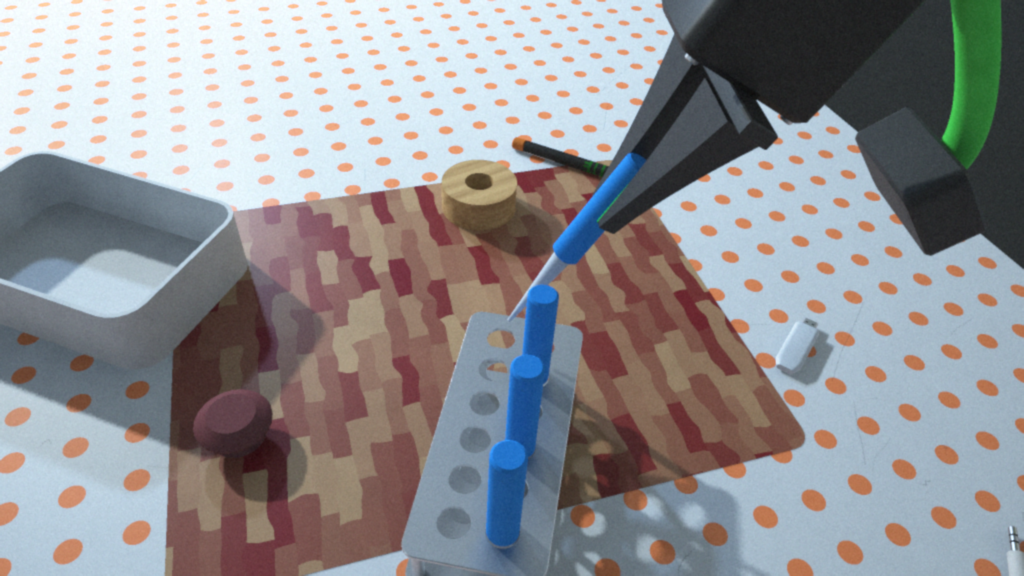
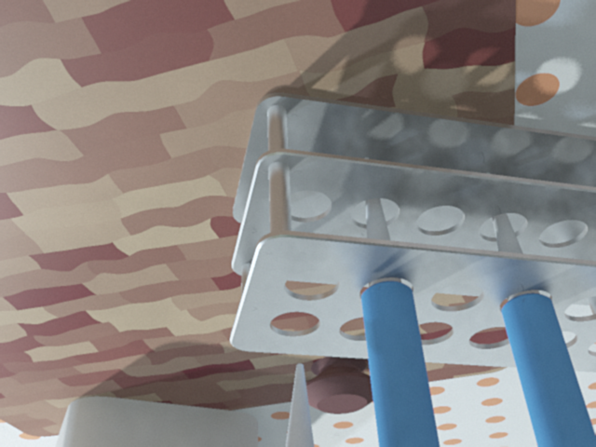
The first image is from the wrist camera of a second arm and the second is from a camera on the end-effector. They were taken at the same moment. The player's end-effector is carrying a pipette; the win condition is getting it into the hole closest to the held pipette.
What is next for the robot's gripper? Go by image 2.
Tilt the pipette's back end 29 degrees farther from the camera, pivoting on its leading end. Move the pipette 3.1 mm farther from the camera. Then push it straight in.
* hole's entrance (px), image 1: x=501, y=338
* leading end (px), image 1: x=509, y=320
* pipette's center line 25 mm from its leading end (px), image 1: x=538, y=285
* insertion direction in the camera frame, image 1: [-0.05, 0.71, 0.70]
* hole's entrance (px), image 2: x=295, y=324
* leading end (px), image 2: x=300, y=366
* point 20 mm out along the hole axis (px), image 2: x=298, y=396
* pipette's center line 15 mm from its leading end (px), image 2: x=300, y=405
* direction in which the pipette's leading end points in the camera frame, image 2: [0.00, -0.39, 0.92]
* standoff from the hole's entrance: 13.4 mm
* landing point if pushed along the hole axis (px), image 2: x=297, y=318
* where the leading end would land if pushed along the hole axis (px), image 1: x=507, y=339

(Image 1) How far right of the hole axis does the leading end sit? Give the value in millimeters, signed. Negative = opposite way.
3.2

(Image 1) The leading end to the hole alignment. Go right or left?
left
